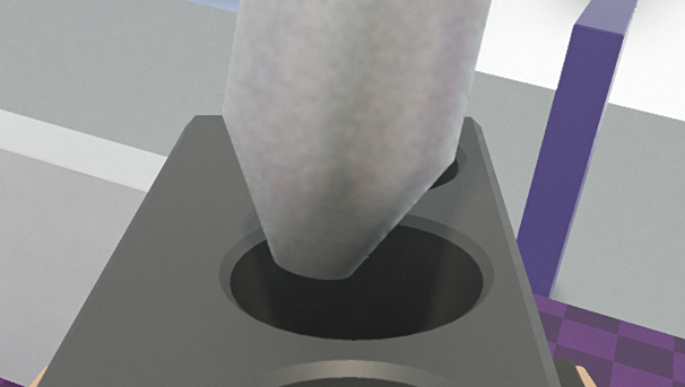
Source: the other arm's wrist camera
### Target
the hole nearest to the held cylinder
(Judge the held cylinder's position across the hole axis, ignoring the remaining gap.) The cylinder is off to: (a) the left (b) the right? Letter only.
a
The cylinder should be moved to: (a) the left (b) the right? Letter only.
b
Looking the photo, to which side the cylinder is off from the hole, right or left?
Left
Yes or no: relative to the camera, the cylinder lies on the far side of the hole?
No
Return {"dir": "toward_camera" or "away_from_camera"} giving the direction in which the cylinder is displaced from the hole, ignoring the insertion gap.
{"dir": "toward_camera"}
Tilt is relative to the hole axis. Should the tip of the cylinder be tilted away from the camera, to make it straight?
Yes
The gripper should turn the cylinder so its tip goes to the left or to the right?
So the tip goes to the right.
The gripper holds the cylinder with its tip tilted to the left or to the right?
The tip is tilted to the left.
